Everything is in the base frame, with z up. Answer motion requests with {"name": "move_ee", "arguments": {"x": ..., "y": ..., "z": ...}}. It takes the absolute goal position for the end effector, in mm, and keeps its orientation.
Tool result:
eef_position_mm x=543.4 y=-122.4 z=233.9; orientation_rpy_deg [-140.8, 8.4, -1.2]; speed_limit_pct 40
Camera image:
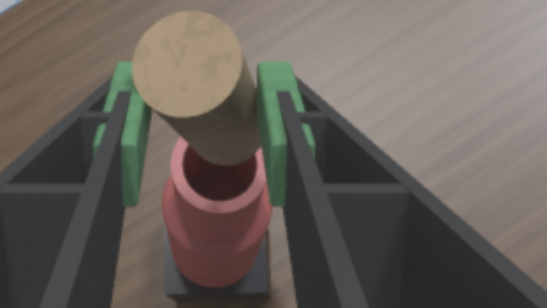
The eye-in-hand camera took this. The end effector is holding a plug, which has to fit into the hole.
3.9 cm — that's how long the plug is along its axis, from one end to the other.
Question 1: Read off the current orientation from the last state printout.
[-140.8, 8.4, -1.2]
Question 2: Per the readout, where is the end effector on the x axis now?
543.4
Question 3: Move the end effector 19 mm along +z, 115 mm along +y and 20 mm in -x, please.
{"name": "move_ee", "arguments": {"x": 523.4, "y": -7.4, "z": 252.9}}
